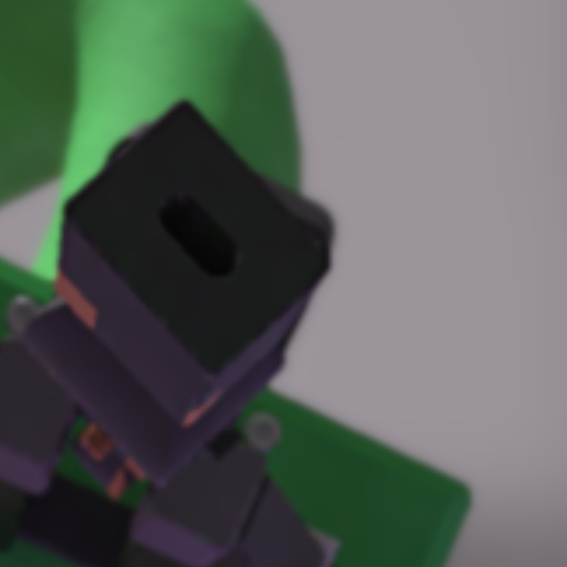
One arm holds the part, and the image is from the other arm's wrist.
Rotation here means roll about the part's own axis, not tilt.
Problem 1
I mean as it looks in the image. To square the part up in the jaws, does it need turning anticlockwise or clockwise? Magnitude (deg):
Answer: 22° anticlockwise
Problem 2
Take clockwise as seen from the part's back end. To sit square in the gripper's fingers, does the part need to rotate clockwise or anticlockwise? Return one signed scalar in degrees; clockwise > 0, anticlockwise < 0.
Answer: 22
